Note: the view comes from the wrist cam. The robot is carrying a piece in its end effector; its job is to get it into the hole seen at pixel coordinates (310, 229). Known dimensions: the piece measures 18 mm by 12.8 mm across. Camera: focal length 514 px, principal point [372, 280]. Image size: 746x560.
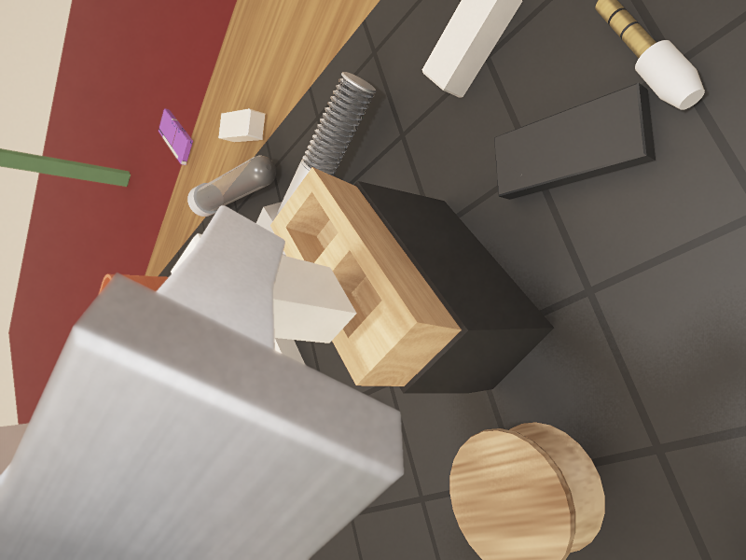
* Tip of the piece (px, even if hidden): [332, 305]
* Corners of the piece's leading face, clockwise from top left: [332, 272], [355, 313], [332, 338], [310, 297]
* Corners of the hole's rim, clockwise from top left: [311, 191], [338, 232], [309, 269], [285, 227]
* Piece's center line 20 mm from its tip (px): [277, 295]
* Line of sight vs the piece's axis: 45.9 degrees
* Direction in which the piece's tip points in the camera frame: [0.65, 0.16, 0.74]
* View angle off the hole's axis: 50.2 degrees
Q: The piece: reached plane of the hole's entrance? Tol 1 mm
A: No
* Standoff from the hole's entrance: 10.4 mm
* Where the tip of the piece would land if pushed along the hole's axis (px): [356, 309]
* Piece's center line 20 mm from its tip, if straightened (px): [277, 295]
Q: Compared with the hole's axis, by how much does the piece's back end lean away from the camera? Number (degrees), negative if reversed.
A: 0.0
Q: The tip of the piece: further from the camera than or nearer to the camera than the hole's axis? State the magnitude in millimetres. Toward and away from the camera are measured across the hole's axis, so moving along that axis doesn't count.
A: Nearer, 30.1 mm
